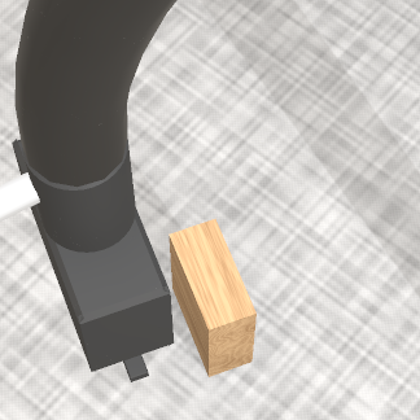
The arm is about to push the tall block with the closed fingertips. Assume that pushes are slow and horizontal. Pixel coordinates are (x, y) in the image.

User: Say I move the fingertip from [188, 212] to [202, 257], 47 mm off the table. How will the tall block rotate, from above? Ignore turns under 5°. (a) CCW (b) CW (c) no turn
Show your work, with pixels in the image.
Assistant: In the image, it goes mostly down.
The center of mass is at [212, 300]. Projected to the push's height, it's at [212, 291].
The push's line passes through the center of mass.
Pushing down, through the center of mass, slides it with almost no turn.
Answer: c
